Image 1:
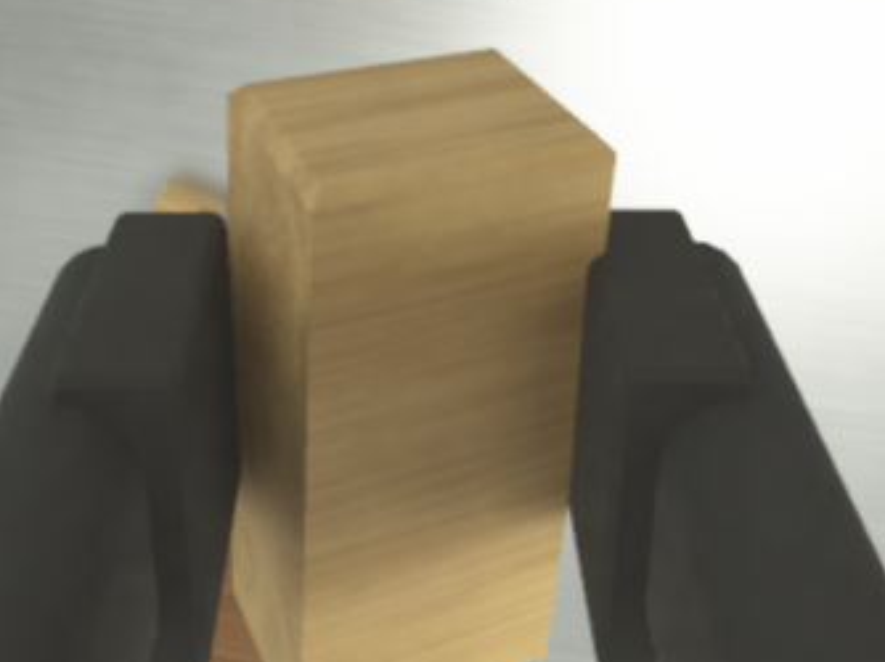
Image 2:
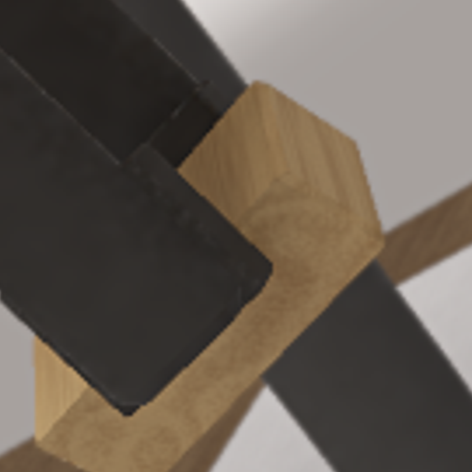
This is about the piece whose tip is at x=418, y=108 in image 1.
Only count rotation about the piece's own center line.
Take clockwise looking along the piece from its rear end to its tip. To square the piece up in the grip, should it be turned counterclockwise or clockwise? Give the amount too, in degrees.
counterclockwise, 24 deg
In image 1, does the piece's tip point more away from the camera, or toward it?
toward
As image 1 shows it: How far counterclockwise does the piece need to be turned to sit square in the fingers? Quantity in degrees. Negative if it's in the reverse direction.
-24
